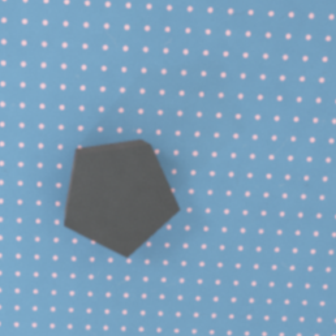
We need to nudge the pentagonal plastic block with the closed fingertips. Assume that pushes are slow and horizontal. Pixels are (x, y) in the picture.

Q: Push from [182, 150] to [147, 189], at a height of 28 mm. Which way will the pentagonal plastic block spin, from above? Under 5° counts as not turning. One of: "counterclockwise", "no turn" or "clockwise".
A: clockwise
